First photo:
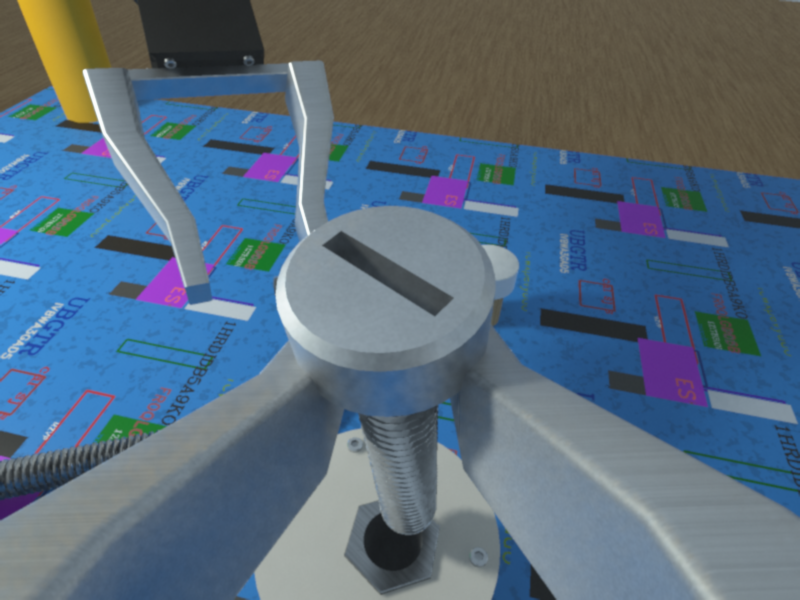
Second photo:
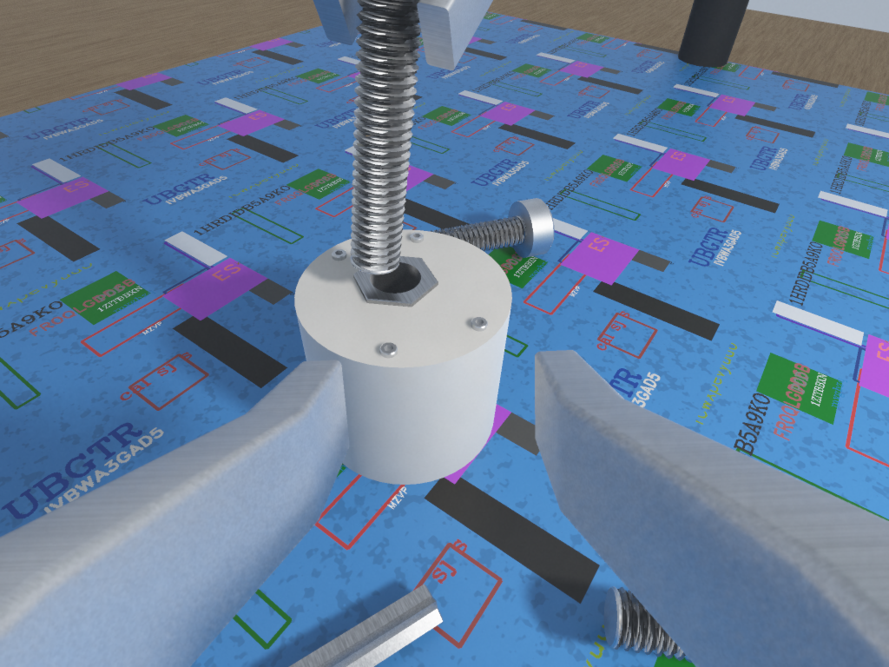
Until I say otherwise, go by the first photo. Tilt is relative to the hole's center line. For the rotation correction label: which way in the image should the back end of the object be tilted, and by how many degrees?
Right, 4°
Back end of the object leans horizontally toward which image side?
Left
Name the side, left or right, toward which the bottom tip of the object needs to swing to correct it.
left
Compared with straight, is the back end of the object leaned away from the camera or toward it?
Toward the camera
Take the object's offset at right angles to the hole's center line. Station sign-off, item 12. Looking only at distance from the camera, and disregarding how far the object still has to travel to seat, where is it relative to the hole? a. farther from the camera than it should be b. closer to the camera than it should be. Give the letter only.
a
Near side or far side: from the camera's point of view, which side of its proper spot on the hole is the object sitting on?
Far side
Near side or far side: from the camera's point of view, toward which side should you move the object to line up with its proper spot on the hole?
Near side
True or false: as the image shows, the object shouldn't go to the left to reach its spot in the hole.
False
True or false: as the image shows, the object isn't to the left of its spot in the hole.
True
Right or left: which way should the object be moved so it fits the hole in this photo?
left
